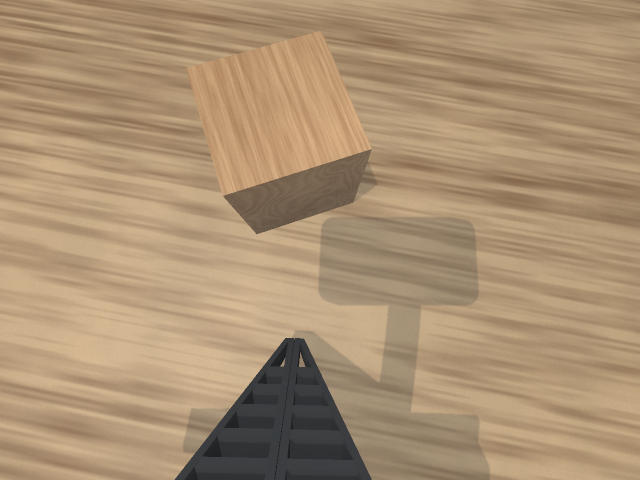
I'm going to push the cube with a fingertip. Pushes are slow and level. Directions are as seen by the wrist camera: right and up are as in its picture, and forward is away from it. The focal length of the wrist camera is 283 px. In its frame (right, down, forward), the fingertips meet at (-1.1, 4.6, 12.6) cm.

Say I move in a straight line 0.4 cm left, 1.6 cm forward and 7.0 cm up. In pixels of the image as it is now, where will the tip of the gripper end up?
(288, 191)

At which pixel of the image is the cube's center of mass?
(284, 147)

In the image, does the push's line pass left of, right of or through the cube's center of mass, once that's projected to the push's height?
Through it

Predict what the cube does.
It slides along with almost no turn.

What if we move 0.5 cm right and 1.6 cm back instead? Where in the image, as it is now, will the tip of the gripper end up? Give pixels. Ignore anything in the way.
(305, 357)

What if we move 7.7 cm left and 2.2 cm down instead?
(121, 392)

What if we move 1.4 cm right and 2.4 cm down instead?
(326, 396)

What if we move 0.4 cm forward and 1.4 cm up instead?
(295, 309)
